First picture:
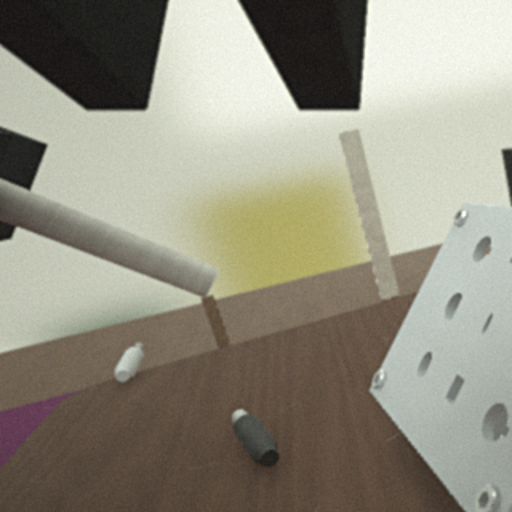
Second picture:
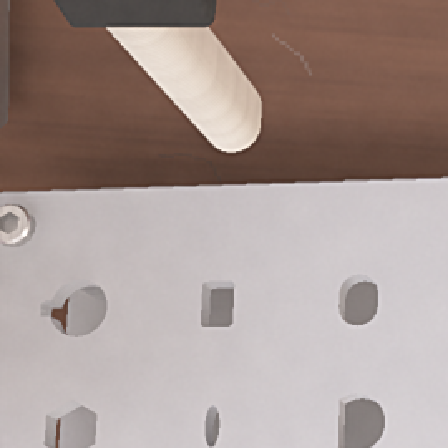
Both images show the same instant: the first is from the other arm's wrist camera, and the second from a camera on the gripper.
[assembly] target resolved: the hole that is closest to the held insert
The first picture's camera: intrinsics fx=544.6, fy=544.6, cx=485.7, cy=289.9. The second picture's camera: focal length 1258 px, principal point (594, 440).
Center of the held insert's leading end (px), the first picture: (211, 283)
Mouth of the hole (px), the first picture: (424, 364)
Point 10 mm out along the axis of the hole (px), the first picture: (392, 351)
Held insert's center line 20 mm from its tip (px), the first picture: (110, 243)
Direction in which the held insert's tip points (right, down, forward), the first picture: [0.77, 0.40, 0.51]
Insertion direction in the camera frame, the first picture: [0.77, 0.41, 0.49]
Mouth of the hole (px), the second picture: (358, 300)
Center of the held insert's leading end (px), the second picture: (234, 116)
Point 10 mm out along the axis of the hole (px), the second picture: (339, 278)
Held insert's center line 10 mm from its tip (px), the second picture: (192, 66)
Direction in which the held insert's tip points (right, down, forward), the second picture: [0.08, 0.18, 0.98]
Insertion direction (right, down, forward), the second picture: [0.06, 0.18, 0.98]
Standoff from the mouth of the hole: 55.0 mm
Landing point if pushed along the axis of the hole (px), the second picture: (371, 288)
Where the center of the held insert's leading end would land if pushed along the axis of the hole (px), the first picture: (419, 367)

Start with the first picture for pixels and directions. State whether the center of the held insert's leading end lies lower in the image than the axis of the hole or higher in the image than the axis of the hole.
Lower

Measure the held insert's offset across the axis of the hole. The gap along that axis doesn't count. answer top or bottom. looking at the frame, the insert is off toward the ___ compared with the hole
bottom

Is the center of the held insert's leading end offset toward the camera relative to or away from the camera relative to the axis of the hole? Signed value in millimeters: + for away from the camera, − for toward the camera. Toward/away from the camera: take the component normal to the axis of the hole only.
2.0

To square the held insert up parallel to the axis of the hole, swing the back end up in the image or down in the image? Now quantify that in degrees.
0 degrees

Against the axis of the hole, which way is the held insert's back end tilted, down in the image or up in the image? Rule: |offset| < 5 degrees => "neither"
neither

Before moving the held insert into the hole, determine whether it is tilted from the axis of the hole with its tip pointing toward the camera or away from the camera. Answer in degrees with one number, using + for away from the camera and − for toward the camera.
1
